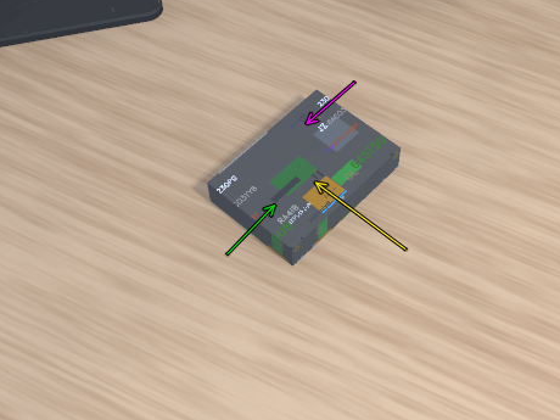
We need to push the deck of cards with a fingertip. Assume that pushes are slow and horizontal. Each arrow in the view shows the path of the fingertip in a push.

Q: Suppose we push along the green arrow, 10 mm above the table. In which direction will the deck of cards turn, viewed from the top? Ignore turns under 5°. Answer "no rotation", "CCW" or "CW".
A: no rotation
